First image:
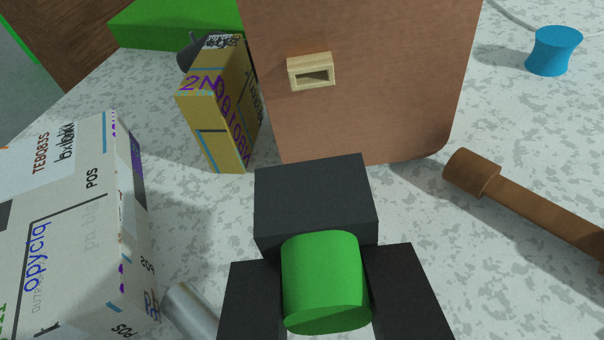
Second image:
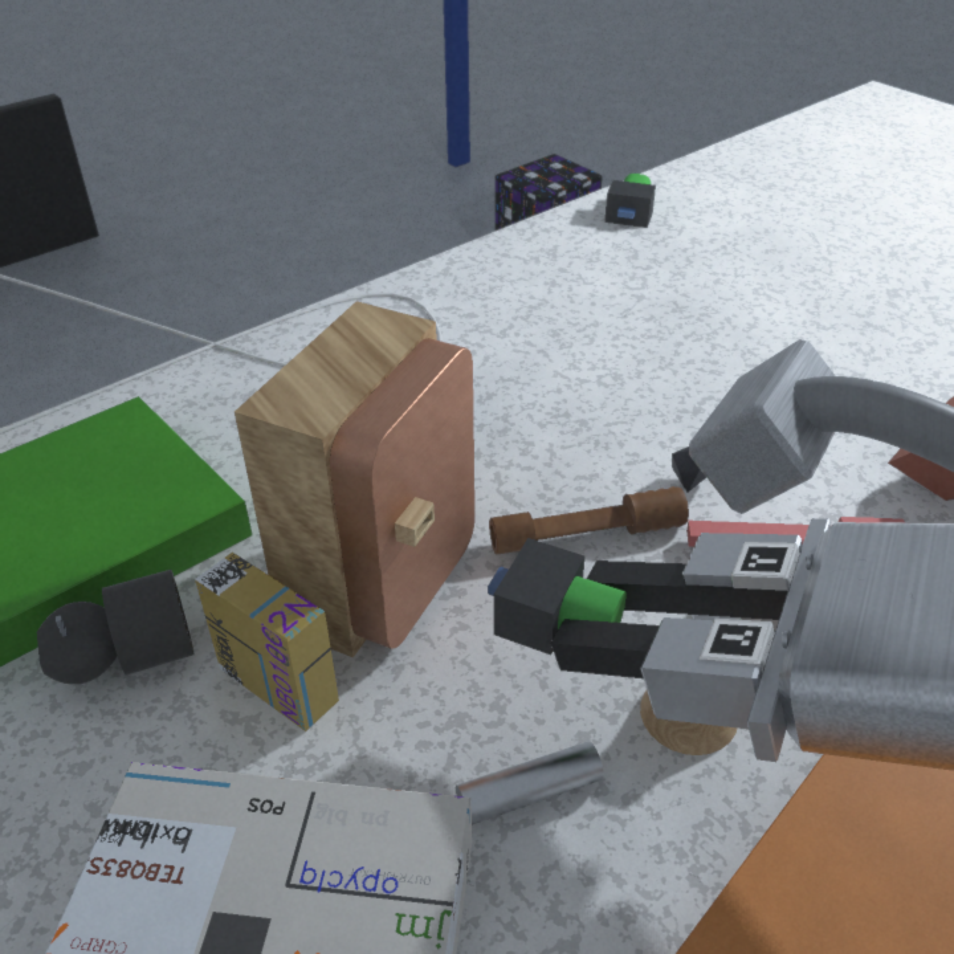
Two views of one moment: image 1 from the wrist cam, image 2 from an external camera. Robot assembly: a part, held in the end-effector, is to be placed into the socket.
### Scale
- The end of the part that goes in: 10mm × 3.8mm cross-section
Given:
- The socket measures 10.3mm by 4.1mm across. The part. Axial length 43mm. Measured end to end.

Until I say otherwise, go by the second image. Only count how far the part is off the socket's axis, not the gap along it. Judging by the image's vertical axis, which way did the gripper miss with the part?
Down
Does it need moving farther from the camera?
No.
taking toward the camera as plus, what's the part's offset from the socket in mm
-5.2 mm
